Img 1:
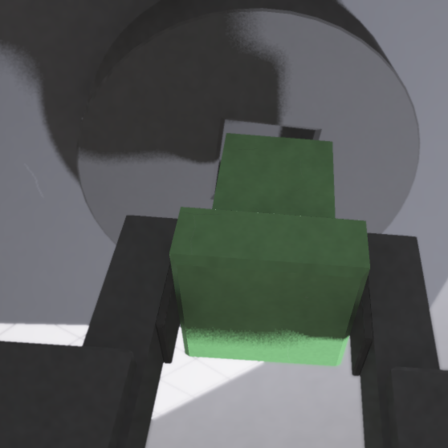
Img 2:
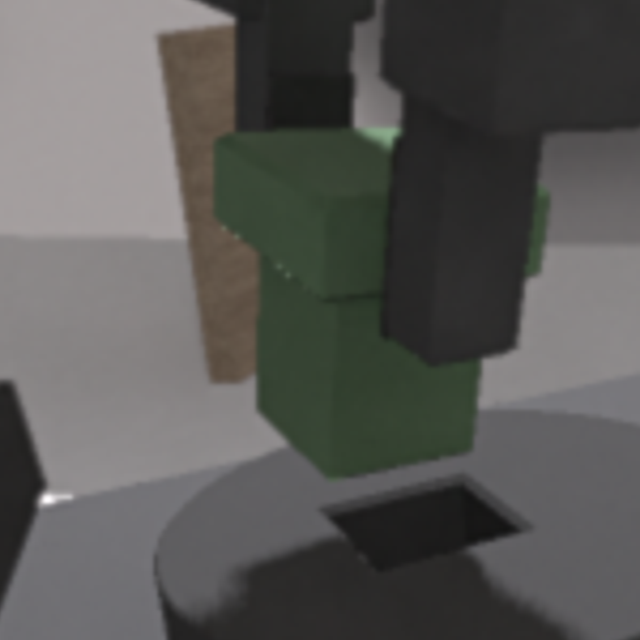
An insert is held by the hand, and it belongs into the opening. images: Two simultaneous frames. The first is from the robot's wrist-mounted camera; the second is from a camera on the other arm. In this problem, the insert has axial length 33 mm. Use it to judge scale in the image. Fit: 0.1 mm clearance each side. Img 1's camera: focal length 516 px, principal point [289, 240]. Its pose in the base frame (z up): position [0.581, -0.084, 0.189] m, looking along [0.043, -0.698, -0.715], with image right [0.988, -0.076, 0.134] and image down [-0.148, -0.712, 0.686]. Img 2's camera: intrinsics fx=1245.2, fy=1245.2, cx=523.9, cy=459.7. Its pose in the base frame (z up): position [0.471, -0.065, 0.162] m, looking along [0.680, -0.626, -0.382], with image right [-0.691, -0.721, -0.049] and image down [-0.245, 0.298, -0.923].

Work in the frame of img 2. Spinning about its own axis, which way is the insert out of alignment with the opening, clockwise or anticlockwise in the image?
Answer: It's out anticlockwise.
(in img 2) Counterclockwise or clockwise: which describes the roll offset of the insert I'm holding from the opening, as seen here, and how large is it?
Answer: Counterclockwise, 8°.
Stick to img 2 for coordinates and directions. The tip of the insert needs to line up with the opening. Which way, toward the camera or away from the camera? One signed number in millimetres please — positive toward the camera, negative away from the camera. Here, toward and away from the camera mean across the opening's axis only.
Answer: -2.1
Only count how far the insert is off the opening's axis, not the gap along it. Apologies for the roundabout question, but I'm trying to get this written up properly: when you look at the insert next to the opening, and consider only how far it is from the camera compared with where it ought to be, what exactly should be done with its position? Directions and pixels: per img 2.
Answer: Move it farther from the camera
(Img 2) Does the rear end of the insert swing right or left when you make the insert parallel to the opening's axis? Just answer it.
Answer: left
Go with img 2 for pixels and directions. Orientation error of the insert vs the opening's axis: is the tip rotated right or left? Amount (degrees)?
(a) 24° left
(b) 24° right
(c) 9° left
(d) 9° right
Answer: c
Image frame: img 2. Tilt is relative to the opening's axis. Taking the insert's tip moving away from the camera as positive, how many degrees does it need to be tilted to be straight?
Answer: -6°
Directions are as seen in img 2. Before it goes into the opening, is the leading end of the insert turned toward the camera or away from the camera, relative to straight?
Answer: away
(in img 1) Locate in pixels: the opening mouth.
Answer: [263, 165]
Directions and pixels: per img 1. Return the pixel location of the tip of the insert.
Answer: [276, 174]
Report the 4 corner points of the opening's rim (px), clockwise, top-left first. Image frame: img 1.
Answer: [225, 121], [316, 132], [296, 202], [214, 196]
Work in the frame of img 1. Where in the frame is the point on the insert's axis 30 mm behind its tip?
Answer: [267, 304]
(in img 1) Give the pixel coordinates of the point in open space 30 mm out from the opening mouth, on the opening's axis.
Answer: [280, 264]
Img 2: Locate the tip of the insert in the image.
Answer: [362, 435]
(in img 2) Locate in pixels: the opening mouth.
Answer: [423, 518]
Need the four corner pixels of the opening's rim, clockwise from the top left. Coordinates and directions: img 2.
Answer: [325, 509], [461, 476], [526, 528], [379, 567]
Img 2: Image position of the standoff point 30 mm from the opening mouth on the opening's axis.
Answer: [402, 283]
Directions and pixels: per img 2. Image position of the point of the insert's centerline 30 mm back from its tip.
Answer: [378, 187]
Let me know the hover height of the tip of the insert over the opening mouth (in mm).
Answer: 12.5 mm
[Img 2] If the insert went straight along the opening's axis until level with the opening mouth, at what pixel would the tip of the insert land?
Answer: [372, 530]
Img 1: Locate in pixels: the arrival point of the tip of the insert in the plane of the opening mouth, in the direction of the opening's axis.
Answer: [269, 139]
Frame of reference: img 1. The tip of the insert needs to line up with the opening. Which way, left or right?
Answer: left
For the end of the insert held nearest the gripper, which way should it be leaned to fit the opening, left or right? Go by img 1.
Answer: right
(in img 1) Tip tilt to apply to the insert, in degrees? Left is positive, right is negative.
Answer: +10°
